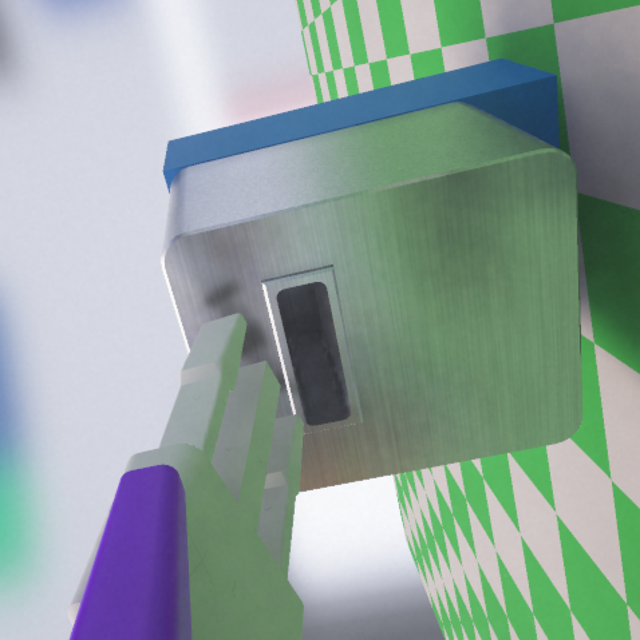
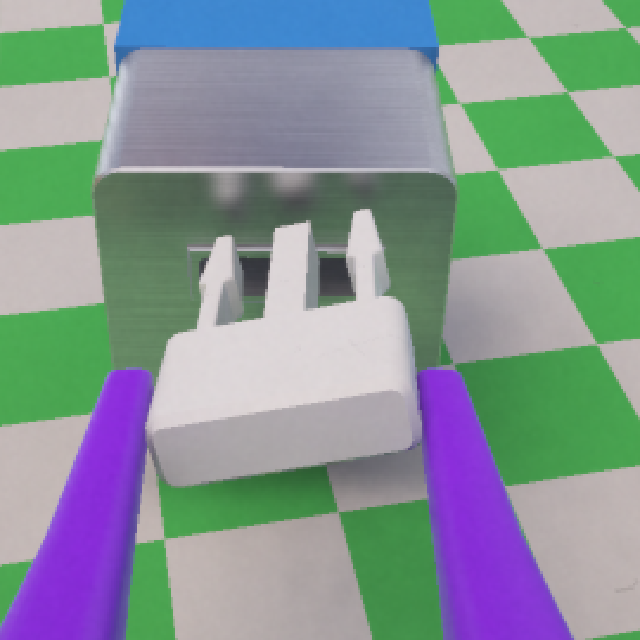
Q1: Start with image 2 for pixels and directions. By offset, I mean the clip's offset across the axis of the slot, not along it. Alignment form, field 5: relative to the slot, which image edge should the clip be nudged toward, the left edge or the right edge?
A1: Left edge
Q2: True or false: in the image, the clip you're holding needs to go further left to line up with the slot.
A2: True
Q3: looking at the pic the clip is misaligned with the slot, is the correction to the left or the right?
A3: to the left
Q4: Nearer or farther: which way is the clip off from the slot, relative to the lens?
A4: Nearer
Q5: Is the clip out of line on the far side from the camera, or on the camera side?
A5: On the camera side, 9.3 mm.
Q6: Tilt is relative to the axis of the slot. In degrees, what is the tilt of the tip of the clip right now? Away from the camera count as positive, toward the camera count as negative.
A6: +13°
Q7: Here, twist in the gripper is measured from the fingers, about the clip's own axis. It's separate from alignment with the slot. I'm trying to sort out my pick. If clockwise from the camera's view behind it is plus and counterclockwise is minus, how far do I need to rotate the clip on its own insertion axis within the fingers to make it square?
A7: 13°
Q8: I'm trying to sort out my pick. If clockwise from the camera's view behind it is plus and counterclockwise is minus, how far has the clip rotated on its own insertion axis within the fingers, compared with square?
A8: -13°
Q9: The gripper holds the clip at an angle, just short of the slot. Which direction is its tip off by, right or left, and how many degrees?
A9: Right, 3 degrees
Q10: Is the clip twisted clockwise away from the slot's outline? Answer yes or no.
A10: No
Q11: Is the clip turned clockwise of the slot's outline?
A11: No.
